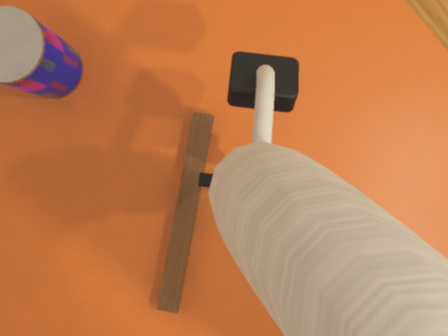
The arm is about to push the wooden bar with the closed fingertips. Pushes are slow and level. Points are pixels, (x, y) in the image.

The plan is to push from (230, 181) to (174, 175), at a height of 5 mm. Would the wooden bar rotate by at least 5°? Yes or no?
Yes
